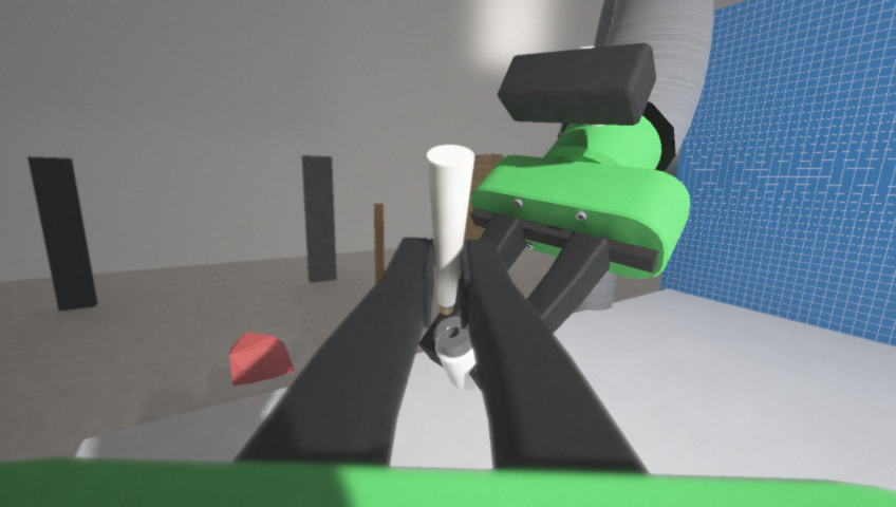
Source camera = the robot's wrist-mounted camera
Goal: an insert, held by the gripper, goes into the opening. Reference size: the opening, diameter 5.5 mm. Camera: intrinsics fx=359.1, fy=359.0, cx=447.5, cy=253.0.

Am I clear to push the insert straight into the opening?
No. Tilt the insert's rear end 16° to the left and 6° away from the viewer, pivoting on its tip. Shift the insert 1.1 mm to the left and 0.5 mm toward the viewer. Then push it straight in.
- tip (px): (446, 309)
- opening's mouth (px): (452, 331)
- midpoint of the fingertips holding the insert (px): (447, 261)
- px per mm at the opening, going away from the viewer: 2.0
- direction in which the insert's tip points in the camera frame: [-0.02, 0.76, 0.65]

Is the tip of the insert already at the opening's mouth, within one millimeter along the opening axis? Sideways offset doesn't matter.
no
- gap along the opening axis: 12.4 mm
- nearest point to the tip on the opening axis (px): (443, 312)
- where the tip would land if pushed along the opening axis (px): (454, 329)
